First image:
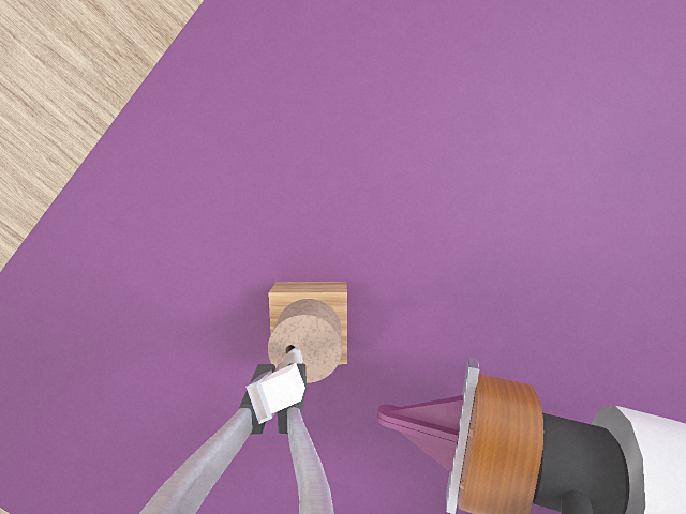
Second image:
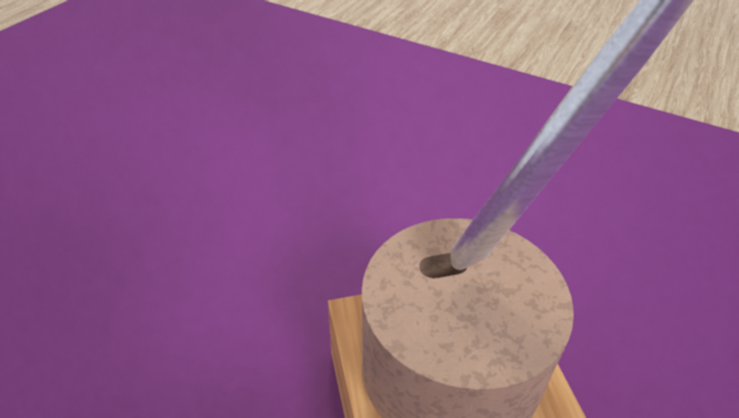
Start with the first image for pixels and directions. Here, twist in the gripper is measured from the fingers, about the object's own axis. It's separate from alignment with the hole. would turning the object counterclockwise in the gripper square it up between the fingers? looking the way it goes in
no
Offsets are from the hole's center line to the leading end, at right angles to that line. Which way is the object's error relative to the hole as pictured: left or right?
Right
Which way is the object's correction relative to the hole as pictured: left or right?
Left
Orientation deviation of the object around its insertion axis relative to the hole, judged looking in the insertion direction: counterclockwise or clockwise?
counterclockwise
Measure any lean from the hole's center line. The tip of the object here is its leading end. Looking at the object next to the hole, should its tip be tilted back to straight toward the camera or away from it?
Its tip should be tilted back toward the camera.
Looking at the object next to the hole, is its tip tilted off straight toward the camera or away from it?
Its tip is tilted off away from the camera.
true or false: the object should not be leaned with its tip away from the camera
true
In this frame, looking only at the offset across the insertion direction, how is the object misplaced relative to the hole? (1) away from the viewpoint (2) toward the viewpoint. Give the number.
2
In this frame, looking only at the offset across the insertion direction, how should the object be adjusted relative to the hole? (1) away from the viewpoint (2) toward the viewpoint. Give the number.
1
